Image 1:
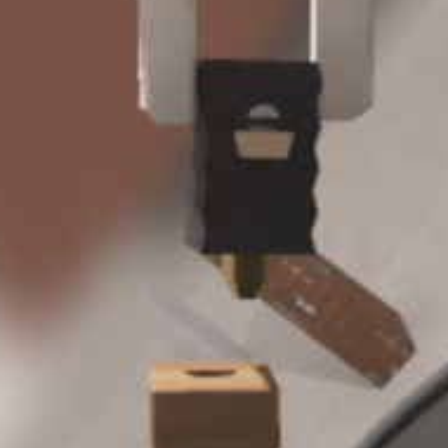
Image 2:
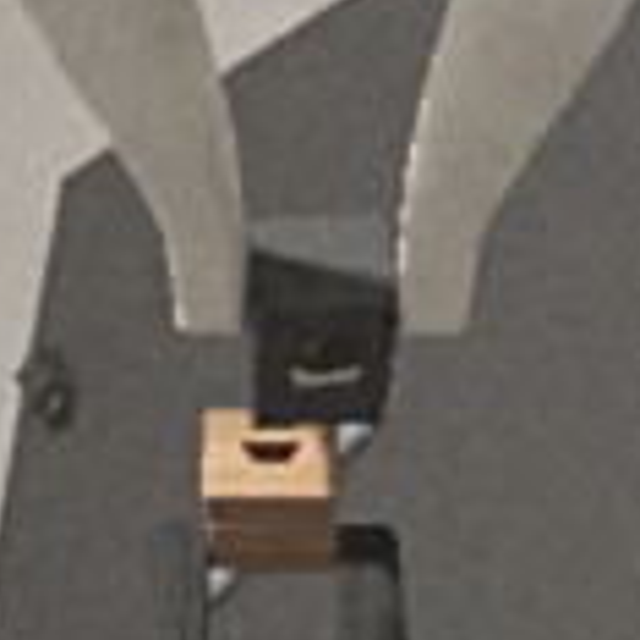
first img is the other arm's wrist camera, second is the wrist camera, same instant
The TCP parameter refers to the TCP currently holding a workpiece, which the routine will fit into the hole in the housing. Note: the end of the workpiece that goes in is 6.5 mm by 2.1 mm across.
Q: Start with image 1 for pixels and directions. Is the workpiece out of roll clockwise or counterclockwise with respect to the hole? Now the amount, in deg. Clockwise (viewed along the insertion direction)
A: counterclockwise, 6°
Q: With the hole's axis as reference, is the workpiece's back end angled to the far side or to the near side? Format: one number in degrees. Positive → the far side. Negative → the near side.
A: -2
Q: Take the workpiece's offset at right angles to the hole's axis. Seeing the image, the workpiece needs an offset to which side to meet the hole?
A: The left
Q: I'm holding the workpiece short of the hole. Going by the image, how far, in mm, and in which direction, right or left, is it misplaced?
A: 4.7 mm, right
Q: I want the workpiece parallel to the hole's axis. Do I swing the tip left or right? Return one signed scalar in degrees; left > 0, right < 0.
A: -3
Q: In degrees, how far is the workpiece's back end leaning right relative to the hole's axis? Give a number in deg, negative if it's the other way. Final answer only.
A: 3
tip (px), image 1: (246, 298)
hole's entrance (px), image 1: (211, 373)
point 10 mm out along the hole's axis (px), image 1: (209, 296)
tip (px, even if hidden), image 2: (310, 408)
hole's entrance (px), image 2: (271, 451)
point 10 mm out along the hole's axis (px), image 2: (269, 410)
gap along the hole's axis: 9.6 mm
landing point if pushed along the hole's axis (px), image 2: (310, 448)
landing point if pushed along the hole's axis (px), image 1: (247, 371)
